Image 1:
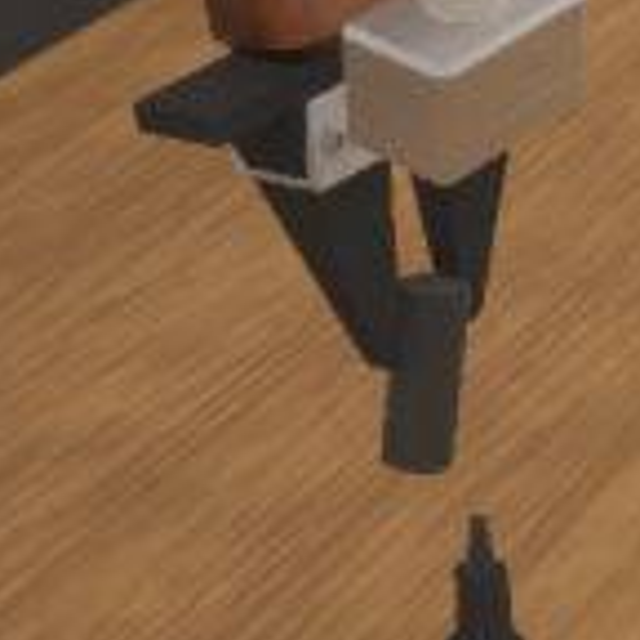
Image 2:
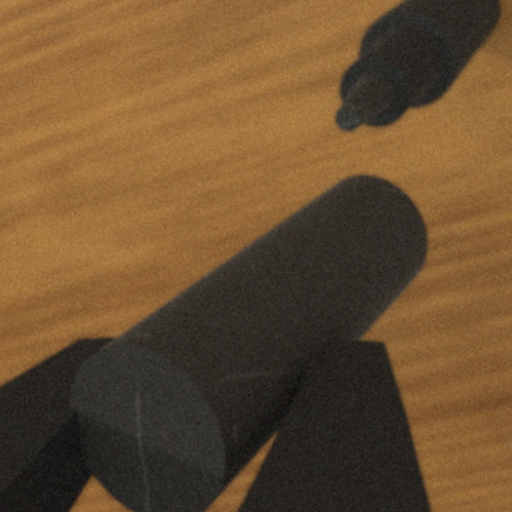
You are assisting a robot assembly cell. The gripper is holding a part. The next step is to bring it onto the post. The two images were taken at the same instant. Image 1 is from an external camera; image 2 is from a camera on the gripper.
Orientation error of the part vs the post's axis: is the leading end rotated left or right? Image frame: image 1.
left
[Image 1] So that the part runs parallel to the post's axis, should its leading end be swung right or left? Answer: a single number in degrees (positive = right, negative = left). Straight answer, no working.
8
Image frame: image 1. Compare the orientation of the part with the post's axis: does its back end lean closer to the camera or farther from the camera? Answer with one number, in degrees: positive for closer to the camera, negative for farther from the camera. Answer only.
-5
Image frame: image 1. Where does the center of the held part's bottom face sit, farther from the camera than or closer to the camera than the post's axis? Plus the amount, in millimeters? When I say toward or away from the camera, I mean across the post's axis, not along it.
farther, 1.3 mm
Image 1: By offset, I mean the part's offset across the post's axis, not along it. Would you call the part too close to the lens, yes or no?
No
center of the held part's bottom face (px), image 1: (416, 461)
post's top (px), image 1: (478, 517)
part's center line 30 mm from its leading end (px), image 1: (431, 314)
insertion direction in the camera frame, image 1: [0.09, 0.91, 0.40]
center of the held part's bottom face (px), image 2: (372, 232)
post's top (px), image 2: (347, 119)
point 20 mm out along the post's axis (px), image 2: (281, 184)
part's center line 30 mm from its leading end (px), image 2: (198, 387)
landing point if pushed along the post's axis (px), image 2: (402, 187)
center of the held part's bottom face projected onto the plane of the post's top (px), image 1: (419, 518)
